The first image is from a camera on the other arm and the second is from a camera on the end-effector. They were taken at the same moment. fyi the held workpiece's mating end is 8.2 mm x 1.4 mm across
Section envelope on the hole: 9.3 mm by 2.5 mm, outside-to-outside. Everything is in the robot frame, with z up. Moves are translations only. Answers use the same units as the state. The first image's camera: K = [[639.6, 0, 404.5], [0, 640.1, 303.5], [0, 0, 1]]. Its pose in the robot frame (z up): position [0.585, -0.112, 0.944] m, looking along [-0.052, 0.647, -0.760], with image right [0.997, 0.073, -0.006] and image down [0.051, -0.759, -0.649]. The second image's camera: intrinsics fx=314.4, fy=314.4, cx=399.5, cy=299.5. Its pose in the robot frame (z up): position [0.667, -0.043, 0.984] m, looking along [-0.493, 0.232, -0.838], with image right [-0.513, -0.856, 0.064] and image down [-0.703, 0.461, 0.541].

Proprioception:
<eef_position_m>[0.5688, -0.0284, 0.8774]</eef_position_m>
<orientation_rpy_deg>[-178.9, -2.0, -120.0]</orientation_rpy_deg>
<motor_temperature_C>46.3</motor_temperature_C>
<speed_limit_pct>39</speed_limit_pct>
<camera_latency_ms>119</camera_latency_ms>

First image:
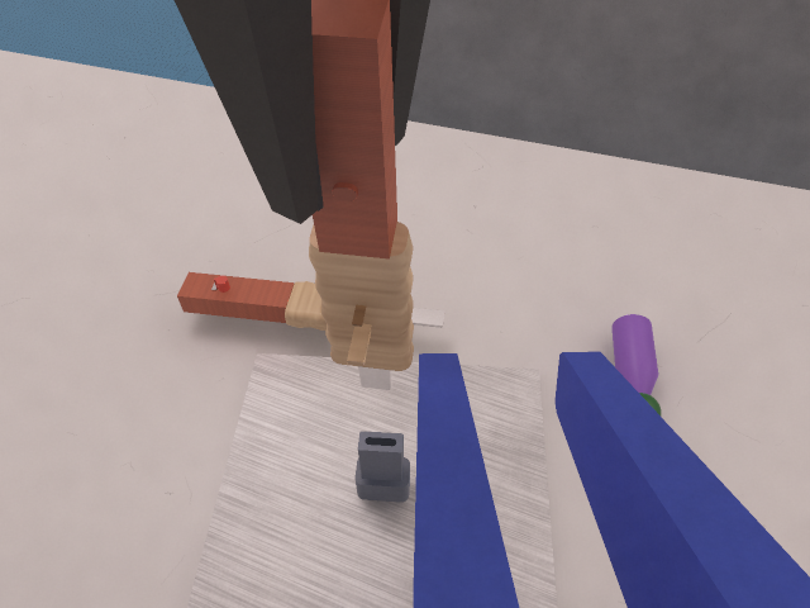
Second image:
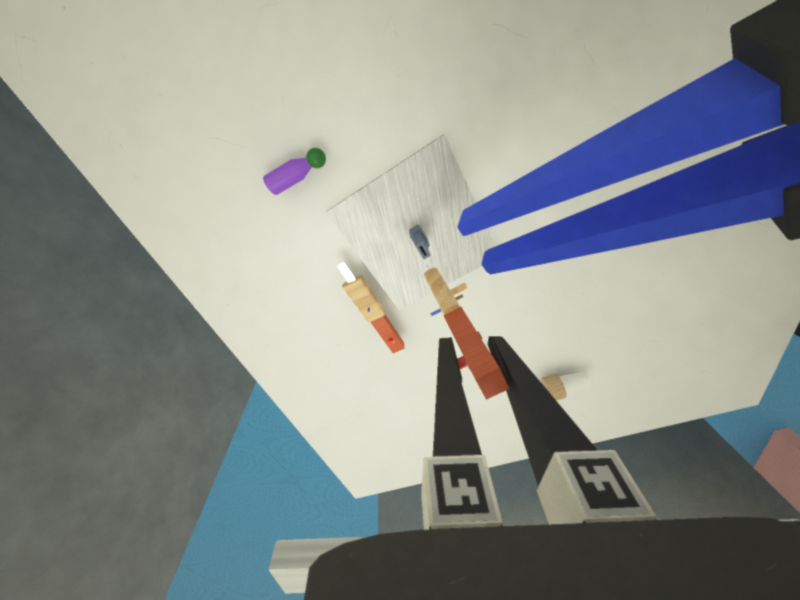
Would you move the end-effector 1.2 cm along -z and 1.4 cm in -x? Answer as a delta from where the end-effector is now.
[-0.0140, 0.0000, -0.0120]
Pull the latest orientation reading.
[-178.9, -2.0, -120.0]
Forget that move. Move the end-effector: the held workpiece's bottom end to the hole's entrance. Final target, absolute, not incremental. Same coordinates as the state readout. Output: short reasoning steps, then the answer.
Now at [0.5688, -0.0284, 0.8774]
Move by [0.0002, 0.0000, -0.0295]
x: 0.5688 + 0.0002 = 0.5690
y: -0.0284 + 0.0000 = -0.0284
z: 0.8774 - 0.0295 = 0.8479
Answer: [0.5690, -0.0284, 0.8479]
